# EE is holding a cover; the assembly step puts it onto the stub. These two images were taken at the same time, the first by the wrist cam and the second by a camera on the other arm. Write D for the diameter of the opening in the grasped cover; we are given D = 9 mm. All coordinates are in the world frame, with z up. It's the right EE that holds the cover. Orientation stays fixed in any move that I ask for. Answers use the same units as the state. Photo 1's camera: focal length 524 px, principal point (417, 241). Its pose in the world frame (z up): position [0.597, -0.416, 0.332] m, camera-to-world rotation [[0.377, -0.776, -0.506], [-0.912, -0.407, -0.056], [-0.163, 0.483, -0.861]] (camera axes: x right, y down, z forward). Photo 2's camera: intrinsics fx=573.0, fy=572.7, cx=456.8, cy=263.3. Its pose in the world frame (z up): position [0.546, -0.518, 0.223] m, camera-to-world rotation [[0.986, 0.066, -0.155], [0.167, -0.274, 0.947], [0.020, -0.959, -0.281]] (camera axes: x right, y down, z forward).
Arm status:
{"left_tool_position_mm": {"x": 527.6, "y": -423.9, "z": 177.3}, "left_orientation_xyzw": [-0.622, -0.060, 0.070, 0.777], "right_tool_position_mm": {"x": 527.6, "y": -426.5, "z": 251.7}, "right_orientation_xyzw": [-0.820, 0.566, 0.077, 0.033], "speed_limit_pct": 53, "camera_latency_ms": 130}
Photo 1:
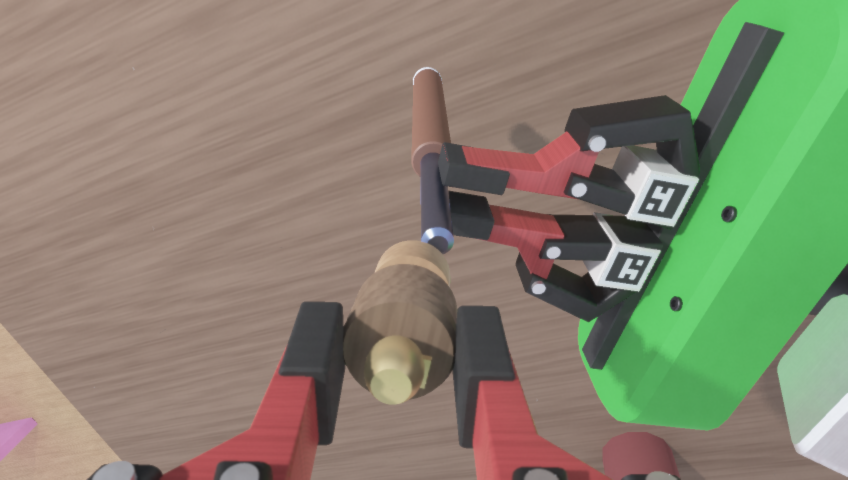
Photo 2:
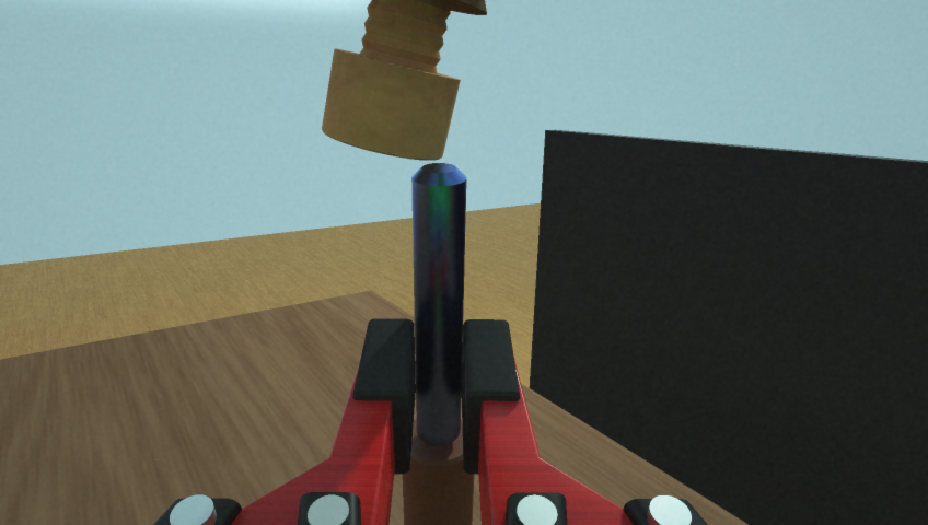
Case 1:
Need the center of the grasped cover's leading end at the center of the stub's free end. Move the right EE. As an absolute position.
{"x": 537.4, "y": -429.0, "z": 248.5}
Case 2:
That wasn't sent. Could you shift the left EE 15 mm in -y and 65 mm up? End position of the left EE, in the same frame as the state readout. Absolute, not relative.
{"x": 527.6, "y": -438.9, "z": 242.3}
